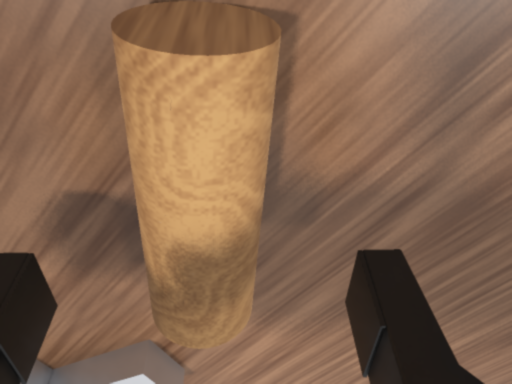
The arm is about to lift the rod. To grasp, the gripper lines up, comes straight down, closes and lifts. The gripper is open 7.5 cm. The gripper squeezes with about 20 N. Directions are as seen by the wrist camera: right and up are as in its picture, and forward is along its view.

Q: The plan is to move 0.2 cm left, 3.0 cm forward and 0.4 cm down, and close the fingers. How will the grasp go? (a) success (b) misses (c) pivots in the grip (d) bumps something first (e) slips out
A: a
